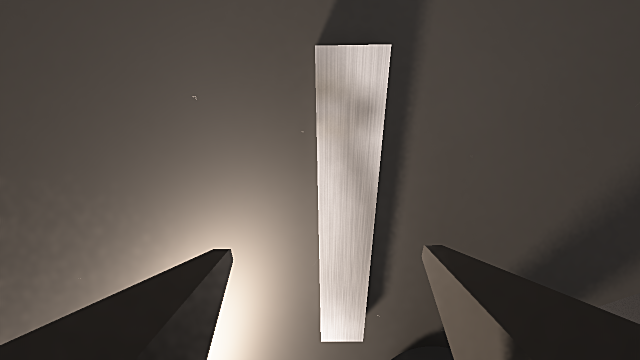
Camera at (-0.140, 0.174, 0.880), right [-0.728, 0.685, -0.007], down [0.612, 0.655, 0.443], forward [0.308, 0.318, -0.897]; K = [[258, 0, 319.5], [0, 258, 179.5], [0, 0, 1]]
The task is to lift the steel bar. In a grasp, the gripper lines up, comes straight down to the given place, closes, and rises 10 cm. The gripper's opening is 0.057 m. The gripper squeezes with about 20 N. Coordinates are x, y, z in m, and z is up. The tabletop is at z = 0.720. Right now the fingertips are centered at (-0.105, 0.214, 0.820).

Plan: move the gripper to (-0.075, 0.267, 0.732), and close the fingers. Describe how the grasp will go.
It's held firmly, and lifts cleanly.

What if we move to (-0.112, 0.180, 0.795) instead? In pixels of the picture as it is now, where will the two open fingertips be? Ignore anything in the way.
(188, 136) and (358, 131)
